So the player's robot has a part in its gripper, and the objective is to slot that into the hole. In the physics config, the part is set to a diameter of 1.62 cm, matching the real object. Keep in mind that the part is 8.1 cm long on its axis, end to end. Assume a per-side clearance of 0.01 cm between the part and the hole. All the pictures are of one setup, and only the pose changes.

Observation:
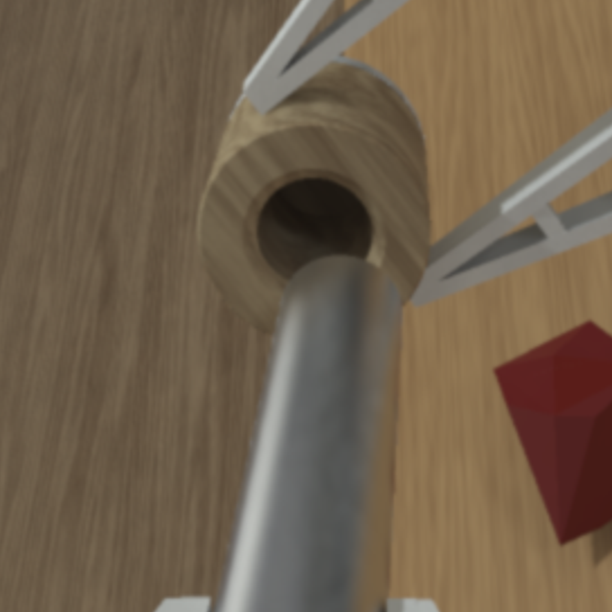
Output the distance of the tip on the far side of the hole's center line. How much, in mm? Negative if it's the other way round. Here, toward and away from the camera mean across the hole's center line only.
3.8
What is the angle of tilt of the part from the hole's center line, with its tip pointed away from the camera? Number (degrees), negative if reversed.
-2
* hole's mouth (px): (313, 238)
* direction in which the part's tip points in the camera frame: [0.04, -0.54, 0.84]
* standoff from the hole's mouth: 13.6 mm

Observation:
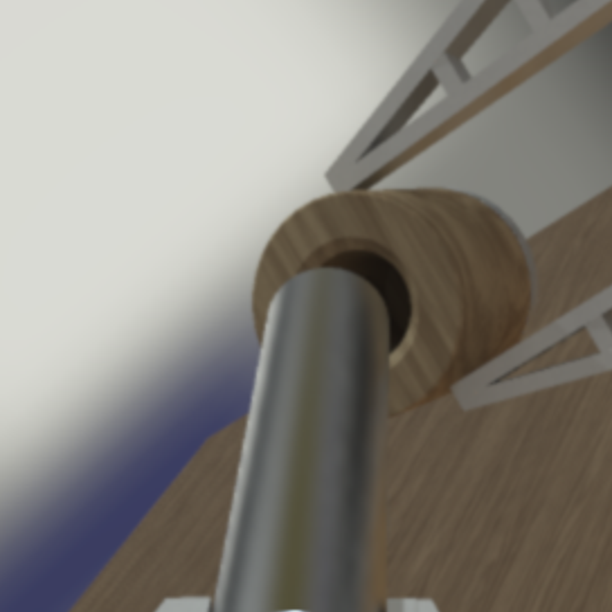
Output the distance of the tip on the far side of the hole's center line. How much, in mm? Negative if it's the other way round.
-1.7
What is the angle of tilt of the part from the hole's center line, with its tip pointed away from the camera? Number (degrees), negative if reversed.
17
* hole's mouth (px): (353, 308)
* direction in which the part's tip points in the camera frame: [0.01, -0.51, 0.86]
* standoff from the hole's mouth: 12.3 mm

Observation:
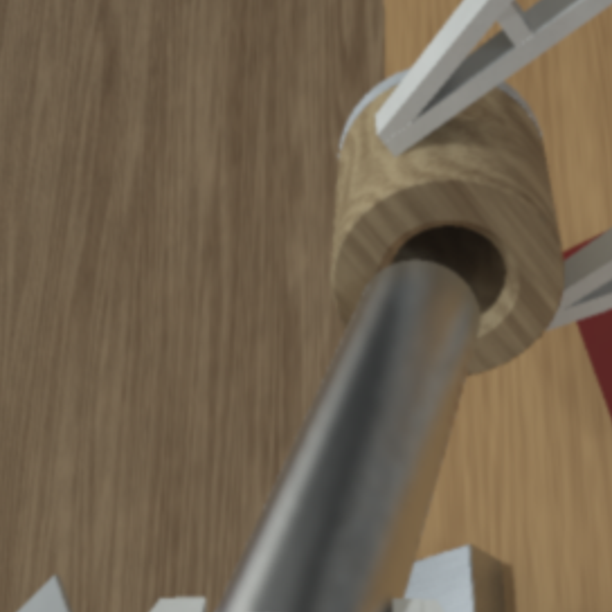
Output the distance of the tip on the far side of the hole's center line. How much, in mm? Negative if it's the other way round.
-2.9
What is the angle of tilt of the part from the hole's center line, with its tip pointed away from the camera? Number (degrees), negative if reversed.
8
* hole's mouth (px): (447, 283)
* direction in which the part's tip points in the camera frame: [0.18, -0.53, 0.83]
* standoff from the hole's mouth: 11.3 mm

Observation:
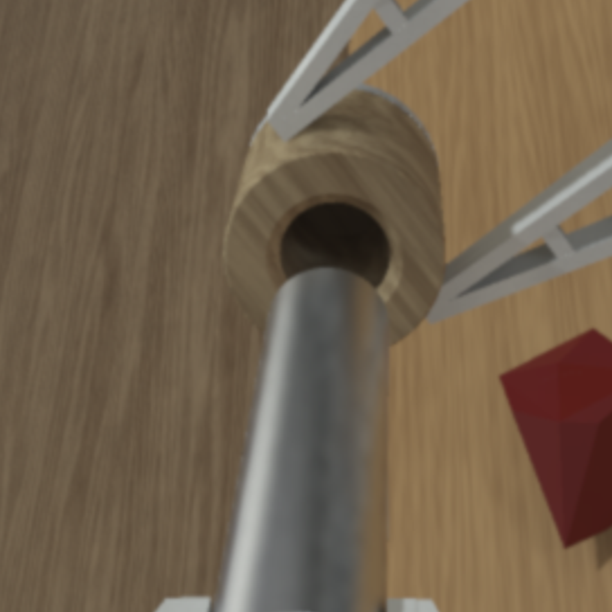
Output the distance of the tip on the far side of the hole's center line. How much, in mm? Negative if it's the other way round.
0.0
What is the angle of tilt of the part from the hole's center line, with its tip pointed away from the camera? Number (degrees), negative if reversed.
0
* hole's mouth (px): (334, 260)
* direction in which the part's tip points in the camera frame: [0.01, -0.51, 0.86]
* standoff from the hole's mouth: 21.2 mm

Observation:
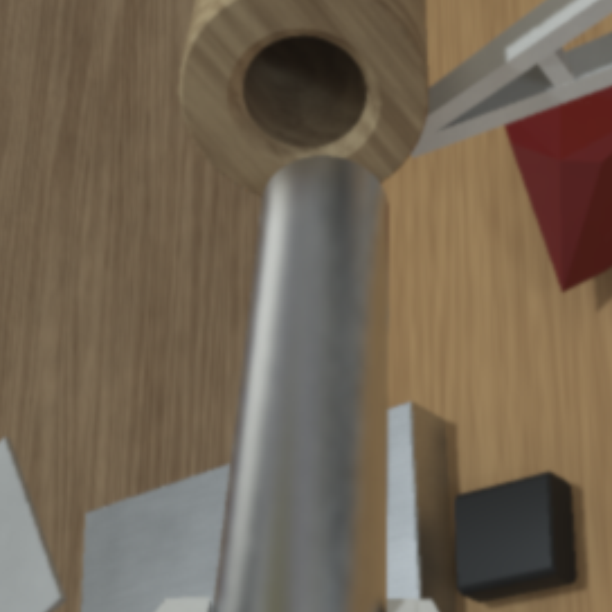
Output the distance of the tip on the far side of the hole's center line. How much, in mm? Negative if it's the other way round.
5.5
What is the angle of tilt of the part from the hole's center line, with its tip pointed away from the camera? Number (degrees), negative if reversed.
0
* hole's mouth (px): (304, 100)
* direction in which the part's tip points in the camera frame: [0.01, -0.71, 0.70]
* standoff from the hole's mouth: 15.0 mm
